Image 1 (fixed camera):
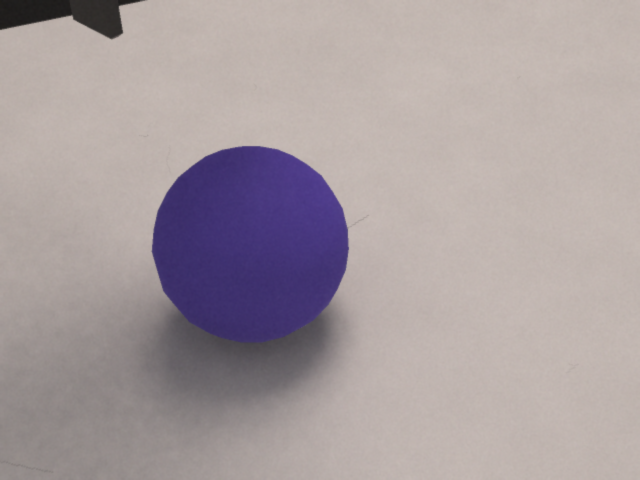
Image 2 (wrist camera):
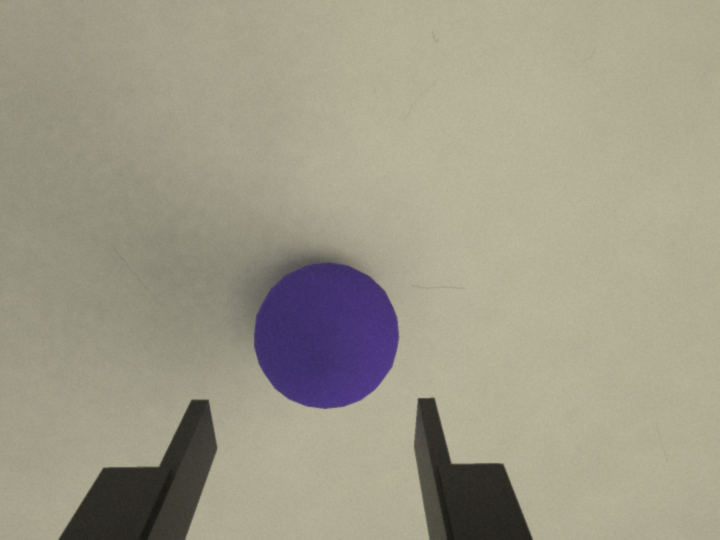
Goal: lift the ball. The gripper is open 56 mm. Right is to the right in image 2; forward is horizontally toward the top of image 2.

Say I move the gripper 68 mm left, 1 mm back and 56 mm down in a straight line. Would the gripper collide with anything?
No.
